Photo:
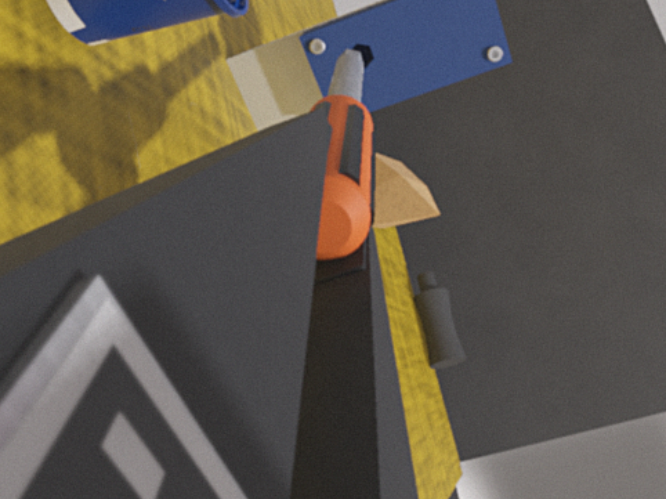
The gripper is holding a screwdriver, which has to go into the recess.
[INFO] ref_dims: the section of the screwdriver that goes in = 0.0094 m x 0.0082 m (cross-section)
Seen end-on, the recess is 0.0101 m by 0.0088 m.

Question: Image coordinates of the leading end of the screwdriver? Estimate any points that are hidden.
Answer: (350, 61)
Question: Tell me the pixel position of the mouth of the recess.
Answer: (361, 55)
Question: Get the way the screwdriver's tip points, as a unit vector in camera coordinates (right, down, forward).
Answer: [0.00, -0.44, 0.90]
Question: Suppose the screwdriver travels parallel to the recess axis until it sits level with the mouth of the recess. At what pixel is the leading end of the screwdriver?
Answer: (354, 51)
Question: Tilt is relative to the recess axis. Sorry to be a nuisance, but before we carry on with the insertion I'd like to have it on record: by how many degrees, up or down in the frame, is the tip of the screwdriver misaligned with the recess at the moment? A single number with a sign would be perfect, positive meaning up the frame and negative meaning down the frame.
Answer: +3°
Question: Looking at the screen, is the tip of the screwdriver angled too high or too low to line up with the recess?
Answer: Too high
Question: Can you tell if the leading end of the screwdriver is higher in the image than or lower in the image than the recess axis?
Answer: higher
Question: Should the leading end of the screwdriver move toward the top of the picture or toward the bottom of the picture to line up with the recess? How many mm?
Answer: down, 2 mm
